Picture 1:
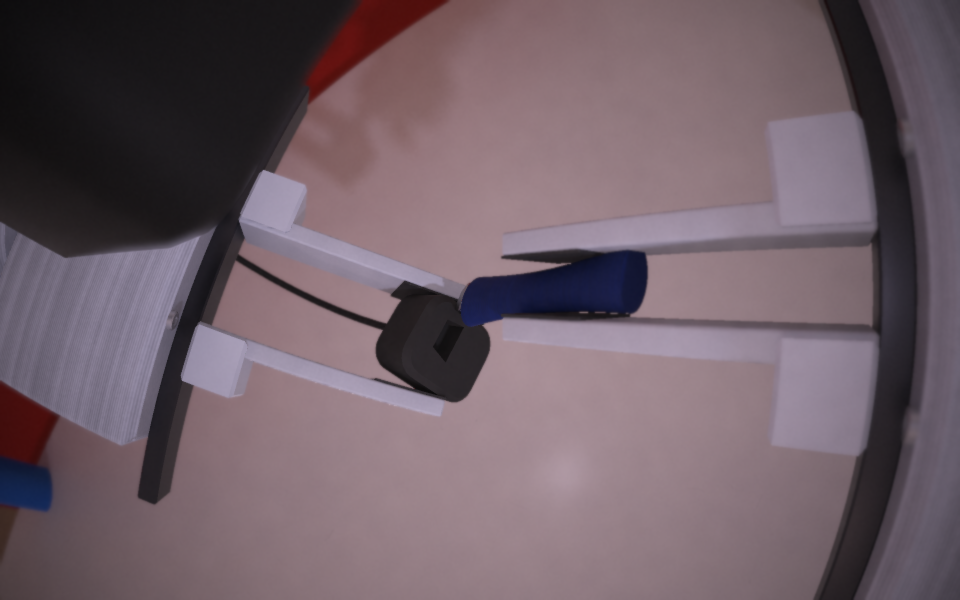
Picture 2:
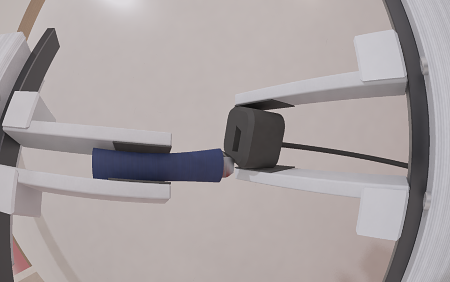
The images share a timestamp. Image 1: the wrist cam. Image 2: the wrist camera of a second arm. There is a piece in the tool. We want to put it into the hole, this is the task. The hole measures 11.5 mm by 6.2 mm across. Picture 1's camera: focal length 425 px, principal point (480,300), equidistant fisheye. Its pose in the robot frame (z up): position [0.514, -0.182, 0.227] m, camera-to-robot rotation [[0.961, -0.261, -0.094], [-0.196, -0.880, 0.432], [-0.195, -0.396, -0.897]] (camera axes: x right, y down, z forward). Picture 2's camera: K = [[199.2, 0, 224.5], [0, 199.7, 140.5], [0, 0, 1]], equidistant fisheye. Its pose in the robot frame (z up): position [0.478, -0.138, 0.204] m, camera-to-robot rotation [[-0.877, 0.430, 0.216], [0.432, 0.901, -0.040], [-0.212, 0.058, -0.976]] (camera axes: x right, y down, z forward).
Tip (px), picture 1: (463,303)
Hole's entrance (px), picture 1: (447,338)
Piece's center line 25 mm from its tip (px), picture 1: (525,294)
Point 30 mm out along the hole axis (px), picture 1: (531,351)
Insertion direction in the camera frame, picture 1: [-0.68, -0.03, 0.74]
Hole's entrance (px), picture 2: (236,140)
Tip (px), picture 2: (231,165)
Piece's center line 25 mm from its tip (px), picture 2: (173,167)
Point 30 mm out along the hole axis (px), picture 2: (164,132)
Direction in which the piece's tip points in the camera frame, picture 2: [0.89, 0.01, 0.45]
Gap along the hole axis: 0.9 mm
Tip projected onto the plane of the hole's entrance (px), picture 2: (233,165)
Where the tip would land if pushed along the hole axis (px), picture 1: (461,303)

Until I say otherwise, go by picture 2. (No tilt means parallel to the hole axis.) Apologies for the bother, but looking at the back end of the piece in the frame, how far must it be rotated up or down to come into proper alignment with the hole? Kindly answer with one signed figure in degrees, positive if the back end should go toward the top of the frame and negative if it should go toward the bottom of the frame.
+5°

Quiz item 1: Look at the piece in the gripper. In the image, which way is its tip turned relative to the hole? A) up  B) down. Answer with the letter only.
A

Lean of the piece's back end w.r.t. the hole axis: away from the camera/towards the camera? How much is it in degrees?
7° towards

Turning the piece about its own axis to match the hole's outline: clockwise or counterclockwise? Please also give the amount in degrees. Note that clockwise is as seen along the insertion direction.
5° clockwise

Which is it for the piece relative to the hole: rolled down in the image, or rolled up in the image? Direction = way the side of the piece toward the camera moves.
Up

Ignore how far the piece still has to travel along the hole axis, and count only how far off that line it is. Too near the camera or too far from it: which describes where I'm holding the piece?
Too far from it.

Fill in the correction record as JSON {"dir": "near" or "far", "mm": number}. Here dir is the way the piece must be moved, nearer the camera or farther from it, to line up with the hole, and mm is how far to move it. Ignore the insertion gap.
{"dir": "near", "mm": 0.9}
